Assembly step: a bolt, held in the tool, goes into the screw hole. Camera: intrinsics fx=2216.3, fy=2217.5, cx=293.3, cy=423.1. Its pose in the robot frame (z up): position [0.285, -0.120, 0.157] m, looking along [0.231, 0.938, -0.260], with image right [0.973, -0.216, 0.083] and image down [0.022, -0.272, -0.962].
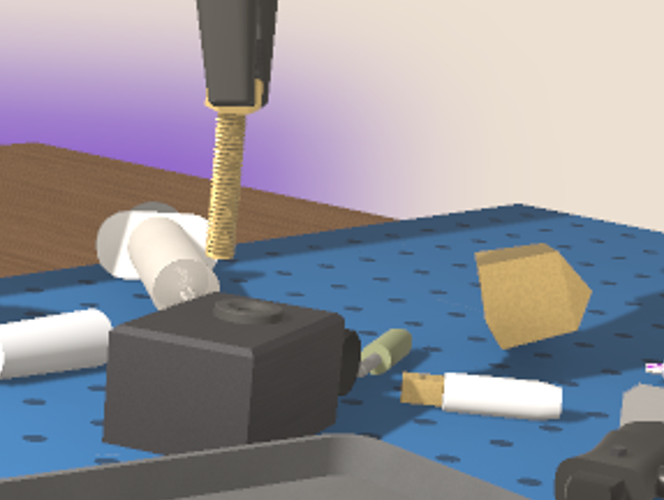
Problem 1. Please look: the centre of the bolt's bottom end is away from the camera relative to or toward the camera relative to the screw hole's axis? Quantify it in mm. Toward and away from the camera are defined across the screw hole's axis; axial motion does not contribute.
Unclear from this view: probably between 2.0 mm away and 14.0 mm away. A closer look or another angle would help.
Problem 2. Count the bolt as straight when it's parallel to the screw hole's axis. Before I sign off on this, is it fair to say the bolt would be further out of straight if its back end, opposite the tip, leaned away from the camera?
No
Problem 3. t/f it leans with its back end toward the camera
true
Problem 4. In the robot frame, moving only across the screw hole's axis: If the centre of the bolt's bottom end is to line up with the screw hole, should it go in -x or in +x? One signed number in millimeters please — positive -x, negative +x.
-7.2
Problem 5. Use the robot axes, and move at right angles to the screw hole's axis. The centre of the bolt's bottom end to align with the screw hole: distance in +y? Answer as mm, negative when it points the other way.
-9.3
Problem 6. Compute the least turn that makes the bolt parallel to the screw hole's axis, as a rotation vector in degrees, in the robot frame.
[-8, 1, 0]
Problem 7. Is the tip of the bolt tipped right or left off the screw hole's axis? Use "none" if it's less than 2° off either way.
none
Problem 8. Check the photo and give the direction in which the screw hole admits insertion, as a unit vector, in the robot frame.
[0.00, 0.00, -1.00]
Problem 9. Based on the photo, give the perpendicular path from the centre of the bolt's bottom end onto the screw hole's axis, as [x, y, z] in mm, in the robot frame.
[7.2, -9.3, 0.0]
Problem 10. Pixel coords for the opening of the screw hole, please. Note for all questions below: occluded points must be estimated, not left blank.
[249, 306]
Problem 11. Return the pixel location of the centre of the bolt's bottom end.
[219, 255]
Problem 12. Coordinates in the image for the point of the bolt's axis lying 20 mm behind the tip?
[225, 182]
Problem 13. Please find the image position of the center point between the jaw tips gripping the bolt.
[238, 106]
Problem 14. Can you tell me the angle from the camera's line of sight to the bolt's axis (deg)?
71°
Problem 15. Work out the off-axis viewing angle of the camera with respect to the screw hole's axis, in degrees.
78°
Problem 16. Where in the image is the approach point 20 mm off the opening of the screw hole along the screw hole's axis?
[255, 231]
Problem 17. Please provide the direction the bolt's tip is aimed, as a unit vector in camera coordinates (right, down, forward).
[-0.10, 0.92, 0.39]
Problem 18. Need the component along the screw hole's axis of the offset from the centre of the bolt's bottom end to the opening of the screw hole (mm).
11.5 mm
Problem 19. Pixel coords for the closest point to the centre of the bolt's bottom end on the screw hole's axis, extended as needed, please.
[252, 263]
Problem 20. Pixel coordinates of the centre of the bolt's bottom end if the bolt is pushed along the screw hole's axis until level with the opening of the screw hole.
[216, 297]
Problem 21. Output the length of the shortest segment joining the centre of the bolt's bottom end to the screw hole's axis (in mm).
11.7 mm
